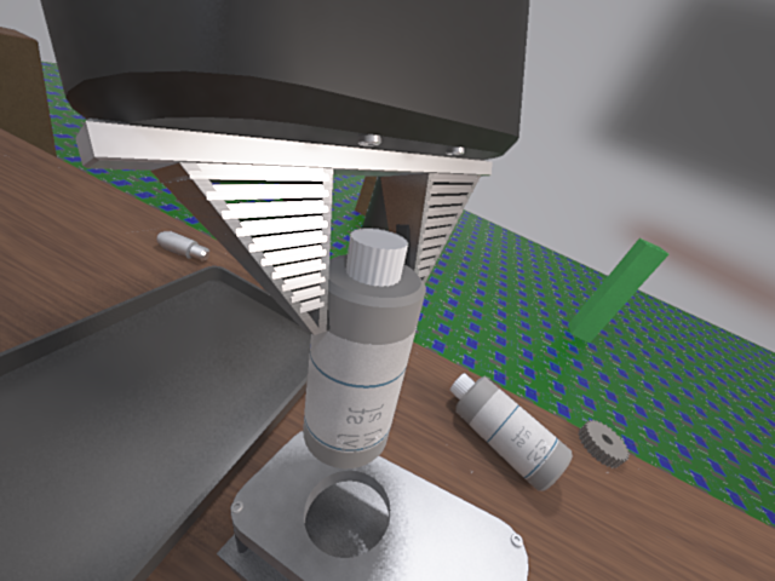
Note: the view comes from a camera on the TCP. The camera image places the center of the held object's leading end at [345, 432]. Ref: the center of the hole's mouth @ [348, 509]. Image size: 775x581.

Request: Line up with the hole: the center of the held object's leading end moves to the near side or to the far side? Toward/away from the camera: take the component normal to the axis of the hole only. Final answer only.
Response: near side

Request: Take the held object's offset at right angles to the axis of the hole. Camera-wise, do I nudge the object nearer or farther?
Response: nearer

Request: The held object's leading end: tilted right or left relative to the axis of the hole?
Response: left

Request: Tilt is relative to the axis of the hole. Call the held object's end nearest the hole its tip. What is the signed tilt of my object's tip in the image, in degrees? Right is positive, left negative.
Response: -5°

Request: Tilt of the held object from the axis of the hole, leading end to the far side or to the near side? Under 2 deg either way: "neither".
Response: far side

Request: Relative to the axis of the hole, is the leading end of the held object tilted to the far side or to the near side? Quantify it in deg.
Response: far side, 4 deg

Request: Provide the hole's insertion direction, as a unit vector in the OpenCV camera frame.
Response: [-0.08, 0.91, 0.40]

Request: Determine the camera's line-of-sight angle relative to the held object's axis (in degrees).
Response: 39 deg

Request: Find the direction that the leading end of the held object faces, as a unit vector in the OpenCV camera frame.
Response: [-0.18, 0.87, 0.45]

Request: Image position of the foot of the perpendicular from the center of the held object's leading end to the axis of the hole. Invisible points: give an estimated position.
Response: [350, 459]

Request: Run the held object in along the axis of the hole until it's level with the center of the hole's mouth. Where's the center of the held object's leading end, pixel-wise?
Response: [343, 480]
